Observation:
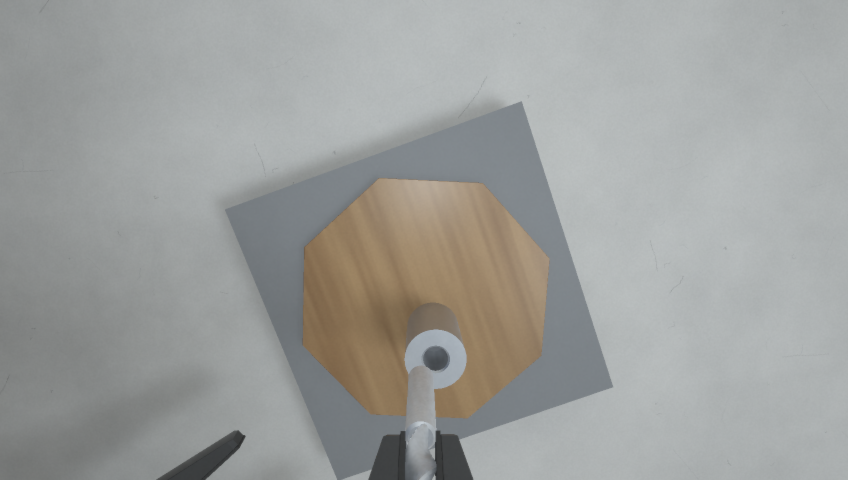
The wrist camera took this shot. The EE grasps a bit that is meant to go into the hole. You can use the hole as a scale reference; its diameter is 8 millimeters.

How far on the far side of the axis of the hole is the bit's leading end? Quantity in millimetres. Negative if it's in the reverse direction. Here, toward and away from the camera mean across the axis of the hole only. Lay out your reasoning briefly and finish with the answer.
Leading end at (420, 376), hole at (435, 359)
Gap along the axis ≈ 16.3 mm
Pushed straight in, it lands at (420, 354)
Its miss has a component of 5.5 px towards the camera
Scale that way ≈ 3.04 px/mm
Offset = 5.5 / 3.04 = 1.8 mm
Answer: -1.8
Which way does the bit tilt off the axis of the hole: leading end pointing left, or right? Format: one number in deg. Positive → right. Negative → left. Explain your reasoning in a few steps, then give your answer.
Leading end at (420, 376)
30 mm back along its center line: (420, 434)
If it were straight, that would be at (421, 433)
The difference has a component of 0.9 px left
At about 4.57 px/mm, that's 0.9 / 4.57 = 0.2 mm
Its back end leans asin(0.2 / 30) = 0° that way
Answer: 0
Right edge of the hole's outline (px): (448, 358)
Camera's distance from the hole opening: 15.5 cm
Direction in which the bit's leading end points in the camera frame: [0.00, -0.14, 0.99]
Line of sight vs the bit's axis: 24°
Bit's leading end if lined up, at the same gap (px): (437, 381)
